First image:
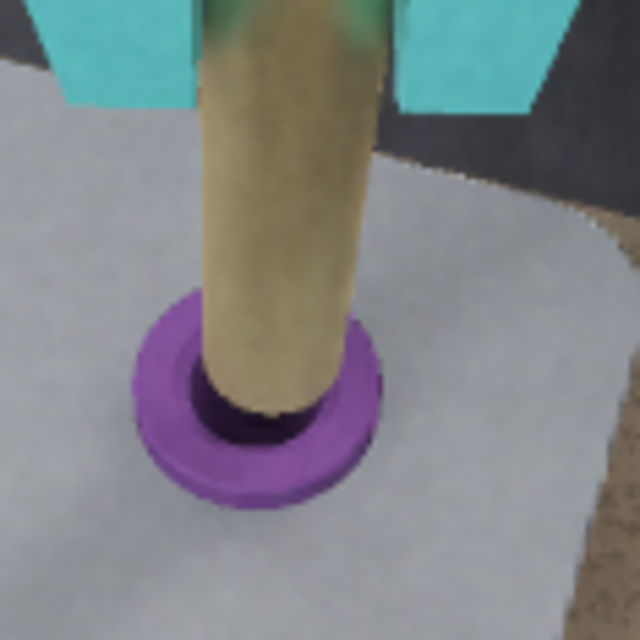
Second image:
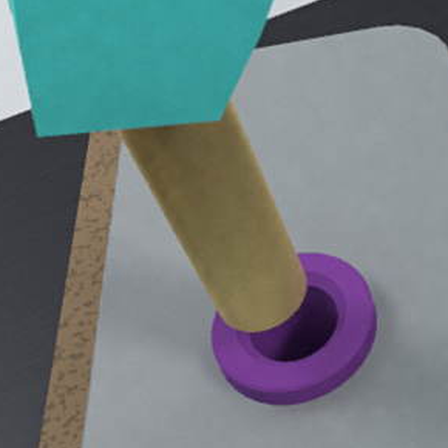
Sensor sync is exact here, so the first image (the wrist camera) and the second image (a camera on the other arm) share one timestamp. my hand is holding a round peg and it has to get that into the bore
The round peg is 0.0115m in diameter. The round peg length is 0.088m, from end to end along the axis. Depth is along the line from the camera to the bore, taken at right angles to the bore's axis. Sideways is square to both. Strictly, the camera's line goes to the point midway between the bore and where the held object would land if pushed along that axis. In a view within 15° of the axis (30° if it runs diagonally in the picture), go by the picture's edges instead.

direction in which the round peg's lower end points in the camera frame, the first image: [-0.02, 0.39, 0.92]
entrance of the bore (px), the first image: x=256, y=379
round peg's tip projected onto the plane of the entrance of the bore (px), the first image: x=272, y=403
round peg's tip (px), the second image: x=261, y=291
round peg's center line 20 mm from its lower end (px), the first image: x=281, y=224
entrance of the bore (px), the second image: x=291, y=316
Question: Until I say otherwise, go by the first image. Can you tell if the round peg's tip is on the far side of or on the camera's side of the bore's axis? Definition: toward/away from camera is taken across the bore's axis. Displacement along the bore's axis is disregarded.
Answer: camera's side
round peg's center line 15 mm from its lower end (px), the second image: x=227, y=221
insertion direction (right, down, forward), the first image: [0.01, 0.42, 0.91]
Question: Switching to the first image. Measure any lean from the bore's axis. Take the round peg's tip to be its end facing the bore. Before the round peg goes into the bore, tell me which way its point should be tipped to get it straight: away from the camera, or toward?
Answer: Toward
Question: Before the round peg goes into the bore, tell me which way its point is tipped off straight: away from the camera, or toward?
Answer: Away
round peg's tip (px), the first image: x=272, y=351
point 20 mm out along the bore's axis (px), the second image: x=255, y=222
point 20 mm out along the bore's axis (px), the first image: x=255, y=257
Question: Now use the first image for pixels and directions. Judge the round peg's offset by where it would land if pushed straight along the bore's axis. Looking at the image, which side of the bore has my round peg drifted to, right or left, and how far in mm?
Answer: Right, 1.3 mm
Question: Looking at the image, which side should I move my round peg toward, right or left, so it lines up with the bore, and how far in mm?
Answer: Left, 1.3 mm
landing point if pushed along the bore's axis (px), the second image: x=278, y=331
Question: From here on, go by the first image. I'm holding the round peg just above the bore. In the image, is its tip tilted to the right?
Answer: No
